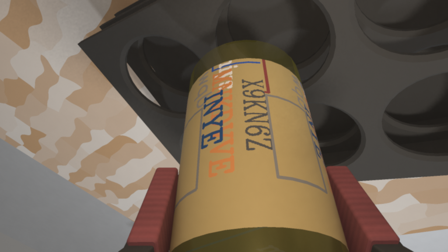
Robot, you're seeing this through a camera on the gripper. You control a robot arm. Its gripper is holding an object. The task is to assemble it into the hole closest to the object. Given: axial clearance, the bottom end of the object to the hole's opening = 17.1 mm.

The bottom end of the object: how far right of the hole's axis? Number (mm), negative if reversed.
-4.7

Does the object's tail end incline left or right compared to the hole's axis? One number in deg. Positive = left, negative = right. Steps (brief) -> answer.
Leading end at (244, 84)
50 mm back along its center line: (251, 192)
If it were straight, that would be at (207, 183)
The difference has a component of 45.7 px right
At about 3.35 px/mm, that's 45.7 / 3.35 = 13.6 mm
Its tail end leans asin(13.6 / 50) = 16° that way, so its leading end points left
Final answer: -16

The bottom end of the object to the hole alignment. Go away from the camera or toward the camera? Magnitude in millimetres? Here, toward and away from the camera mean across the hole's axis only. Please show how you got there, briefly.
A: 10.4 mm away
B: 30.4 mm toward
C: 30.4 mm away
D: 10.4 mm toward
Leading end at (244, 84), hole at (269, 46)
Gap along the axis ≈ 17.1 mm
Pushed straight in, it lands at (252, 63)
Its miss has a component of 20.7 px away from the camera
Scale that way ≈ 1.99 px/mm
Offset = 20.7 / 1.99 = 10.4 mm
Final answer: D

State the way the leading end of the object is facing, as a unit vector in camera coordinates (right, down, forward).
[0.00, -0.74, 0.67]

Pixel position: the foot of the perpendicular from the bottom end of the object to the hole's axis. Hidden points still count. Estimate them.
(262, 68)
